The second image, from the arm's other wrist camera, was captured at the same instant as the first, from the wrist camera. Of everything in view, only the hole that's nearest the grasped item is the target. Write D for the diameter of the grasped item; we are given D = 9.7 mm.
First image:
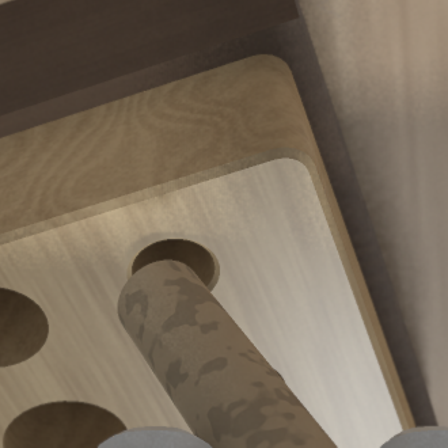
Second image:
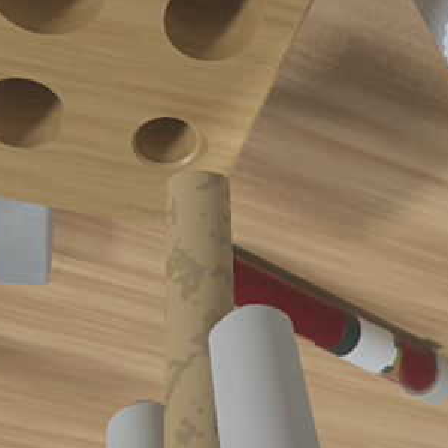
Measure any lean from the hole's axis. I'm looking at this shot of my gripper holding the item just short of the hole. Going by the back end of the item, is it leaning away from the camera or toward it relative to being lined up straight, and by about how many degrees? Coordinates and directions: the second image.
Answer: Away from the camera, 22°
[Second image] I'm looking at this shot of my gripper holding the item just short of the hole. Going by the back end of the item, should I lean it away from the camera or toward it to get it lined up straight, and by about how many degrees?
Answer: Toward the camera, 22°
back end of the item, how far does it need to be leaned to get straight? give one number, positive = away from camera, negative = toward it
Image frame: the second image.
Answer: -22°
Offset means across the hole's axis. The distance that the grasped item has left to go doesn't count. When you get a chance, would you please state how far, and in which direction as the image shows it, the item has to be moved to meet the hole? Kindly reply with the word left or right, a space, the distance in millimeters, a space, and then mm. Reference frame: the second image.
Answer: left 4.5 mm
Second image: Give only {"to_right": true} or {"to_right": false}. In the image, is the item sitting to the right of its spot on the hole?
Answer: {"to_right": true}
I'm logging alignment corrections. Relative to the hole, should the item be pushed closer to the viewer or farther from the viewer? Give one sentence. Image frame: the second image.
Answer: It should be pushed closer to the viewer.
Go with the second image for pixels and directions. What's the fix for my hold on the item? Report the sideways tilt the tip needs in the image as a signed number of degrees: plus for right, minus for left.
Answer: -4°
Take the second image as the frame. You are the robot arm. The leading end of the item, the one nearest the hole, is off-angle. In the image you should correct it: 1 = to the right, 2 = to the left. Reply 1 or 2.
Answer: 2
